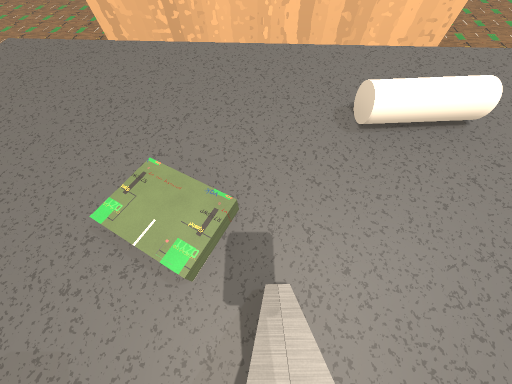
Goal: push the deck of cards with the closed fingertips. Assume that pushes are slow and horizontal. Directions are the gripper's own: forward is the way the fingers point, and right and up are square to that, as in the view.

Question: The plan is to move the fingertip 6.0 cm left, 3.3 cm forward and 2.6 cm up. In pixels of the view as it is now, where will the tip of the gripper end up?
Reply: (190, 228)

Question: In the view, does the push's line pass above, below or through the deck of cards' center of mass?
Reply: Through it

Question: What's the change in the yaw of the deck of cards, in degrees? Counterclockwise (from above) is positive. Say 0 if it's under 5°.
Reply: 0

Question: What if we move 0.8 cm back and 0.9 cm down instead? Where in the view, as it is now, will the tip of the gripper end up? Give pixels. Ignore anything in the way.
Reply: (278, 313)

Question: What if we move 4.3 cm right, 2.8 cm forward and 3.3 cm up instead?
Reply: (337, 219)

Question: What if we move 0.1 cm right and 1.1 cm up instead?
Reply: (278, 277)

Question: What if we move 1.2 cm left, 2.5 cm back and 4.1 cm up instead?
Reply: (256, 269)
